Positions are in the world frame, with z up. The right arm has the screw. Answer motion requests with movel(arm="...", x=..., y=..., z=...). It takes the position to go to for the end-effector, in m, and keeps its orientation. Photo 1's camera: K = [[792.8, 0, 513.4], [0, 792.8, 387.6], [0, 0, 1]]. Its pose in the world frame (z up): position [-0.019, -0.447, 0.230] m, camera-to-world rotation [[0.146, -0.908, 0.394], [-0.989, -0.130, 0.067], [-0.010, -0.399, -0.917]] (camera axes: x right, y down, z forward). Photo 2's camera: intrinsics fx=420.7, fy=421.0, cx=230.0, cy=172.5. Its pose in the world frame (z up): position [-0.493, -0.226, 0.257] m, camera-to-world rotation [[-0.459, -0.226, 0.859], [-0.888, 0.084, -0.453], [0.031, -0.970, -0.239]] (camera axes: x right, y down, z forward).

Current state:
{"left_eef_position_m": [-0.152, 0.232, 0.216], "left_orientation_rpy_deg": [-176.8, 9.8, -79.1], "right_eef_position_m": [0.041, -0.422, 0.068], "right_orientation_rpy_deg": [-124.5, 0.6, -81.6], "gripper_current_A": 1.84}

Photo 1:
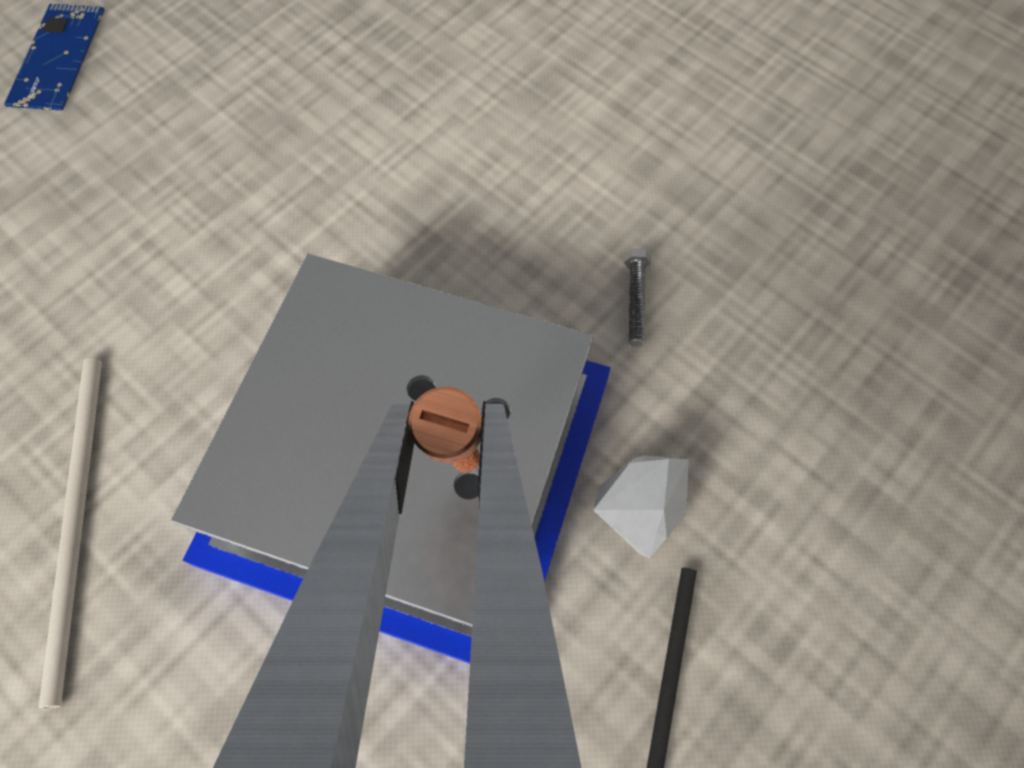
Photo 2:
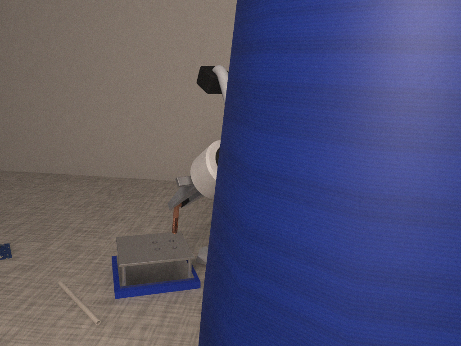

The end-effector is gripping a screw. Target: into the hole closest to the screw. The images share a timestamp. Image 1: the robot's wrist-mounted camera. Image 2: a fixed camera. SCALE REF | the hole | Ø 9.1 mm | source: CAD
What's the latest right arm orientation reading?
[-124.5, 0.6, -81.6]
